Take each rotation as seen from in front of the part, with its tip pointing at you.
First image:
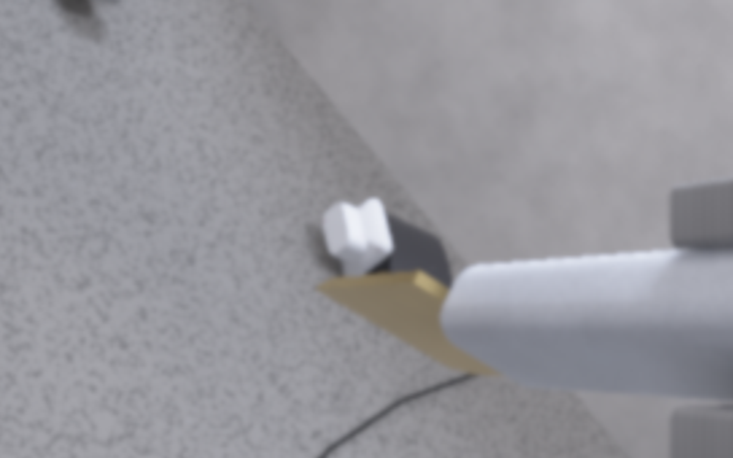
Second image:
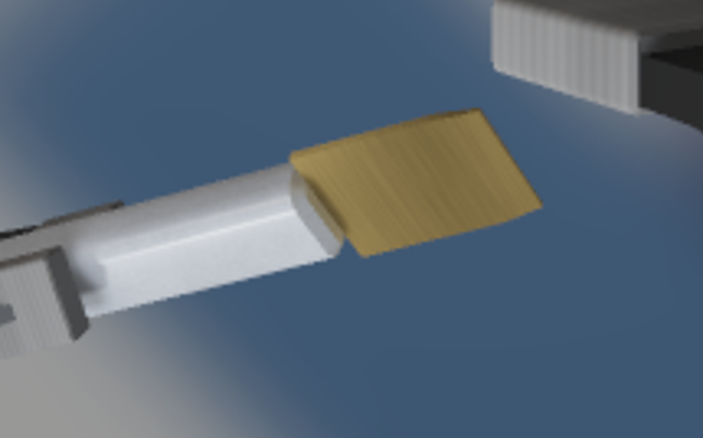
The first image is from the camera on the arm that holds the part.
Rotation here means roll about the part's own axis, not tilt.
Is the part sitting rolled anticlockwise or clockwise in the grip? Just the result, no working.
anticlockwise
